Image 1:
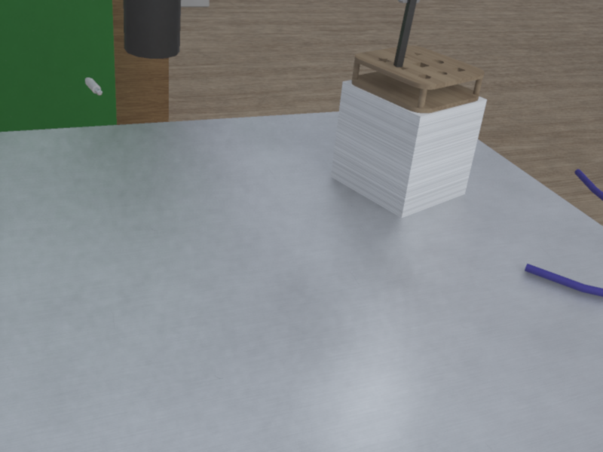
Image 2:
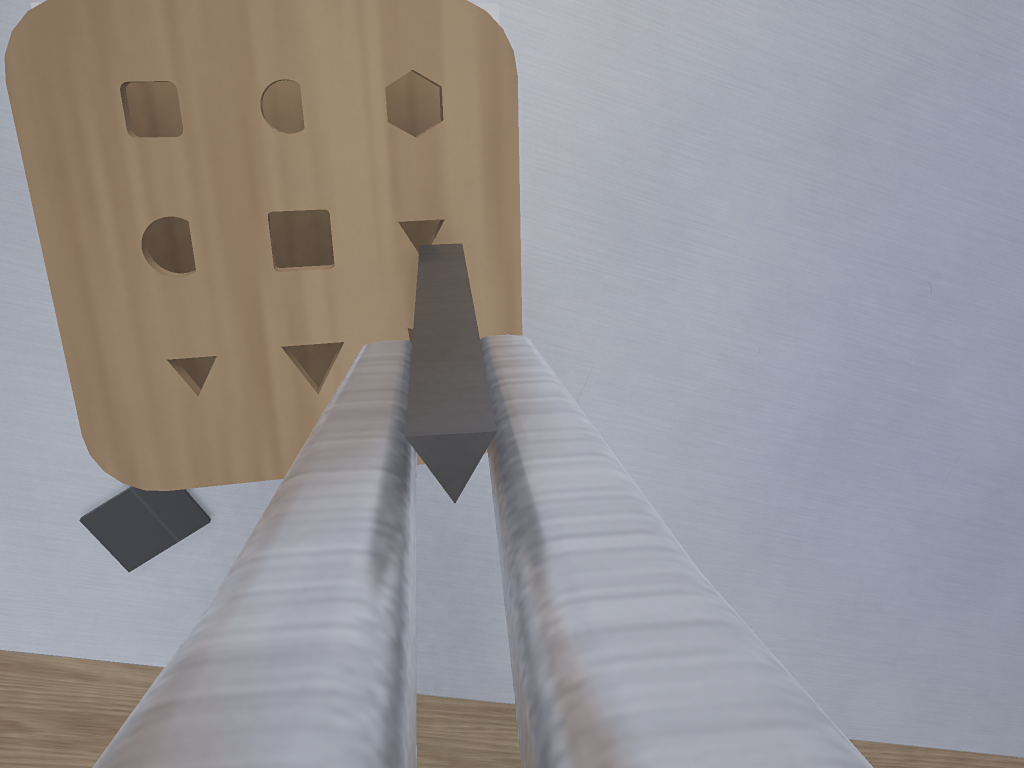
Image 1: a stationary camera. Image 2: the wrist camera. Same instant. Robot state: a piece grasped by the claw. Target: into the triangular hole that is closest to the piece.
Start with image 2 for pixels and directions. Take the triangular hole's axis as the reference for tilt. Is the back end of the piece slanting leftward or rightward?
It slants leftward.
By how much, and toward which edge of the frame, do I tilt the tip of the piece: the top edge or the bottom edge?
2° toward the bottom edge
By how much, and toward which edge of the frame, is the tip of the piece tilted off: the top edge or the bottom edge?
2° toward the top edge
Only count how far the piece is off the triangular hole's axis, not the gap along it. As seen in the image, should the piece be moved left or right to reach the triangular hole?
Left
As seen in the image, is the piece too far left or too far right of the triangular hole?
Too far right
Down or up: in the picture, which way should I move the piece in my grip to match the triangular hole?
up
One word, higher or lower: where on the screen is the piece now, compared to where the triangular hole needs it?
lower
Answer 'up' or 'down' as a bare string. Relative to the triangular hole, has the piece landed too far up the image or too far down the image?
down
